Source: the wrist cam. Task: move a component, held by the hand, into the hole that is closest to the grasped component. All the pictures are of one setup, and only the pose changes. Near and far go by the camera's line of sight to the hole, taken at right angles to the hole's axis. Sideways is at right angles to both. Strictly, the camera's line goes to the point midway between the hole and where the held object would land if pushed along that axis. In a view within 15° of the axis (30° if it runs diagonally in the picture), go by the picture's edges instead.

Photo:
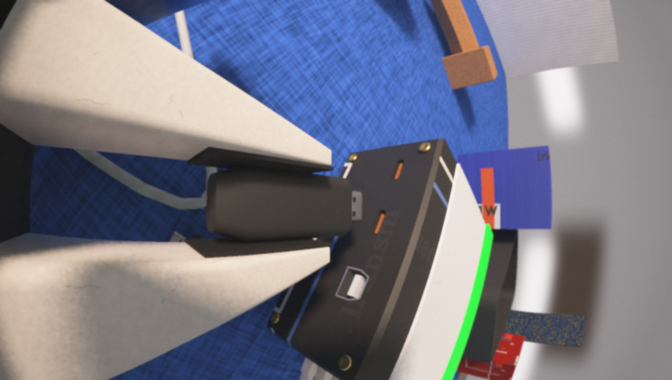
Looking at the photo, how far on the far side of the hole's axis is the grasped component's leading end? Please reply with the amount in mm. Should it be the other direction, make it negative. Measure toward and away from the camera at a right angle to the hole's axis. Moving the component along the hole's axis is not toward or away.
-3
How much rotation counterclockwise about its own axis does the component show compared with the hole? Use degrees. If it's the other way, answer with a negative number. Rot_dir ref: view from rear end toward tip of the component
+1
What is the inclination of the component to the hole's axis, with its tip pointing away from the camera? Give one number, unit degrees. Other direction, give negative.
+19
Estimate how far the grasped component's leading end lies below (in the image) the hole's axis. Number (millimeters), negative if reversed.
+1
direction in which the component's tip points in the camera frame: [0.70, 0.08, 0.71]

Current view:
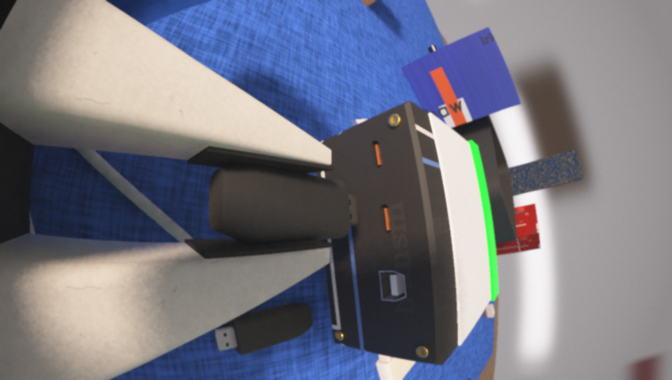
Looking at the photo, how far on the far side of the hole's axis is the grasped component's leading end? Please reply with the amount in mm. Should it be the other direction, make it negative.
+3
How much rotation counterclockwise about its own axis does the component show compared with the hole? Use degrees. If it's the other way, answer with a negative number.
-1
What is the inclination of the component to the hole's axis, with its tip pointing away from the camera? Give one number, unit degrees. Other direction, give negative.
+6
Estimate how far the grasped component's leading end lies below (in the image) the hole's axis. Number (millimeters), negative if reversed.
-3
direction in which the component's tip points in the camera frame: [0.62, 0.13, 0.78]

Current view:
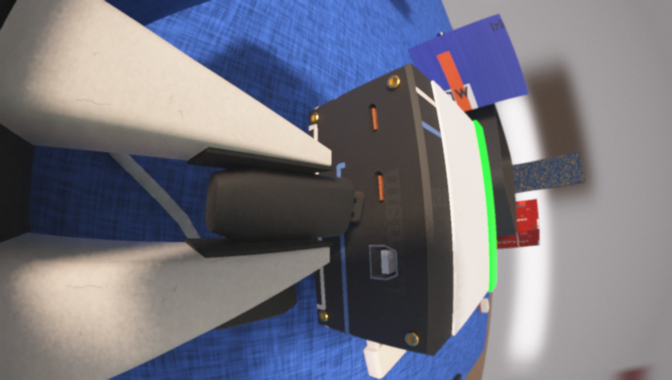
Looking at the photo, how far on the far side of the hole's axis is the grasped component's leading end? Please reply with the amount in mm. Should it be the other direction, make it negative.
+3
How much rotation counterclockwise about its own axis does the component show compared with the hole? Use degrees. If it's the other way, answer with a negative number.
-18
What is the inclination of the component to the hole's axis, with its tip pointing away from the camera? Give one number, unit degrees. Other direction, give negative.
0
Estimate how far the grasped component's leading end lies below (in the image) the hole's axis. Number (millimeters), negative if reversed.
+5
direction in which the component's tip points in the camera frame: [0.70, 0.08, 0.71]

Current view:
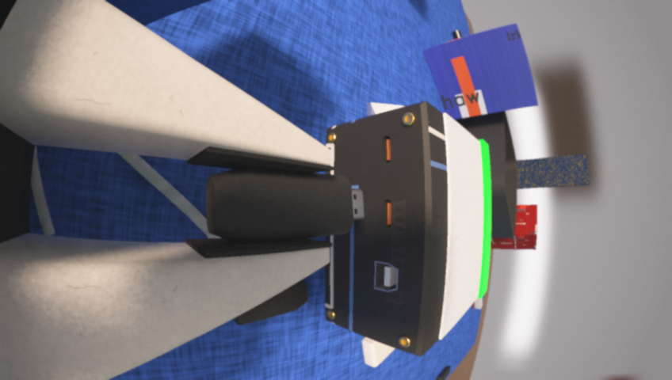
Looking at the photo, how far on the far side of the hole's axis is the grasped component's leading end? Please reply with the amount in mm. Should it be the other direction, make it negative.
-1
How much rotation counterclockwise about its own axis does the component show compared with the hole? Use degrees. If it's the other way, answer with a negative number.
+5
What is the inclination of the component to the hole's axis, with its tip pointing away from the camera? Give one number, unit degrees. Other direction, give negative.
-1
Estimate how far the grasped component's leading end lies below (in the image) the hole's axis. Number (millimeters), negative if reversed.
-3
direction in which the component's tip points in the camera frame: [0.72, 0.05, 0.69]

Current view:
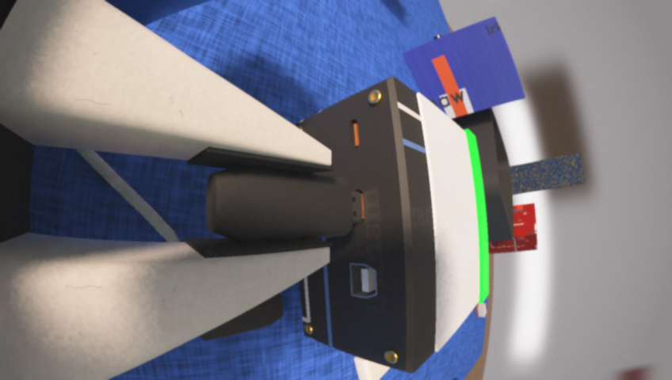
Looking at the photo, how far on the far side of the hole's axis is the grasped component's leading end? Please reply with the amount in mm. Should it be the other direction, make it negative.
0
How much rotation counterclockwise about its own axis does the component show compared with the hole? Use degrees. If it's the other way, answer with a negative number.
0
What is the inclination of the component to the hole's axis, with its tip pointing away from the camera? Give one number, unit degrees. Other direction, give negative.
0
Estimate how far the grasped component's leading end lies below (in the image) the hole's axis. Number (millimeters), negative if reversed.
0
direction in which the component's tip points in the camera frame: [0.70, 0.08, 0.71]

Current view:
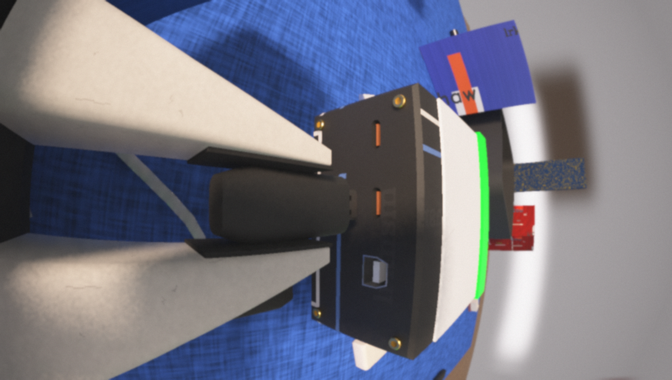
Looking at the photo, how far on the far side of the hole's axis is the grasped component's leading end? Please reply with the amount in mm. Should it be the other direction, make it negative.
+2
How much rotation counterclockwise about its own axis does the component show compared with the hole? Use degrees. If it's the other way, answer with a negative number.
0
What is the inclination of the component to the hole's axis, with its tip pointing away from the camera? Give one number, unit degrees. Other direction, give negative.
+6
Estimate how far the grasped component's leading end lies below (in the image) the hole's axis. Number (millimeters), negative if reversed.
+1
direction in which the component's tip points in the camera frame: [0.62, 0.06, 0.78]

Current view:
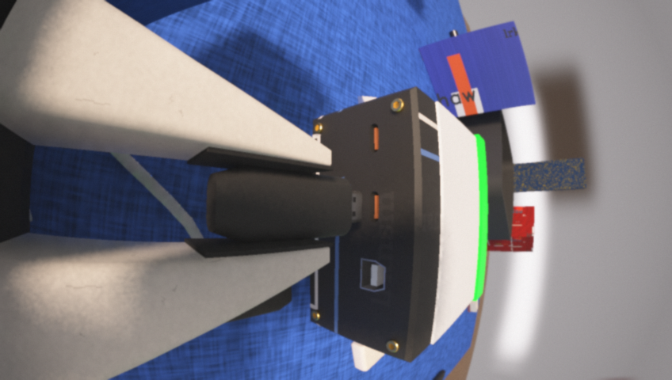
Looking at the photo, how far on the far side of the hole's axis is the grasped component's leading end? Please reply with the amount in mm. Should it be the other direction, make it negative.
0
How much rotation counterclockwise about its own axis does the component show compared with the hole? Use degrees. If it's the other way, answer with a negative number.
0
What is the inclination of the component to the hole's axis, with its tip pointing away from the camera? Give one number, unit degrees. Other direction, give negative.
0
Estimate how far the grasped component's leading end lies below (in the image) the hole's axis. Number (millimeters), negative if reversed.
0
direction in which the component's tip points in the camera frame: [0.70, 0.08, 0.71]

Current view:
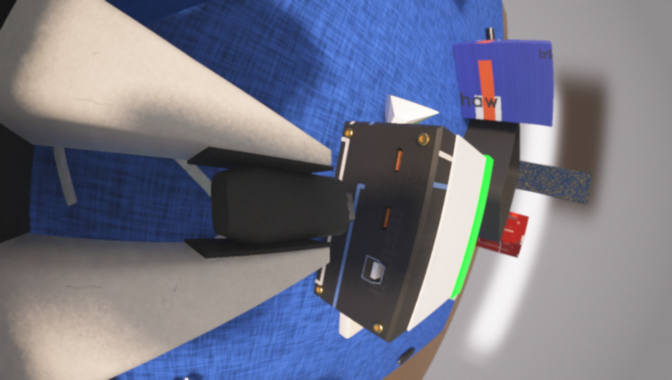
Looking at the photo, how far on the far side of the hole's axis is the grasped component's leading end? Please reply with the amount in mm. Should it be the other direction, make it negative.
-3
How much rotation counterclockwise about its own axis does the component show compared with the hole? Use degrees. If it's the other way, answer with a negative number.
+23
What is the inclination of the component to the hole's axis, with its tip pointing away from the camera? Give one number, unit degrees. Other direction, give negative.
+10
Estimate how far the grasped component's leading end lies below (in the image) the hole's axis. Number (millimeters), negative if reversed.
-4
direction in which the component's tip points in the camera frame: [0.57, 0.09, 0.82]
